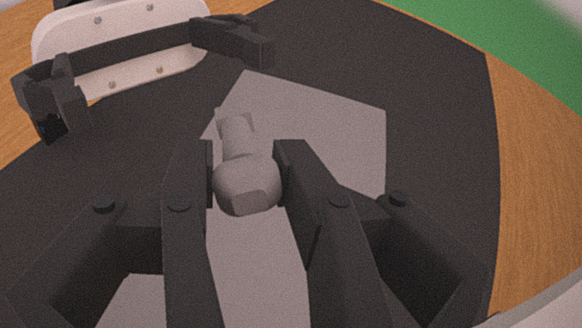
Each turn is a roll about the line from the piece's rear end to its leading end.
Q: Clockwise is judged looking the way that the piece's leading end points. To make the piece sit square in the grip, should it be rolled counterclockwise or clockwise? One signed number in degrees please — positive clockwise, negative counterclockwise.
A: 16
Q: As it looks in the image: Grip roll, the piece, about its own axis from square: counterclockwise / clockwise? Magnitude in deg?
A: 16° counterclockwise
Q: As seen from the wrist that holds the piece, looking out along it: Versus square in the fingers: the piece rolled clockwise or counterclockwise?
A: Counterclockwise
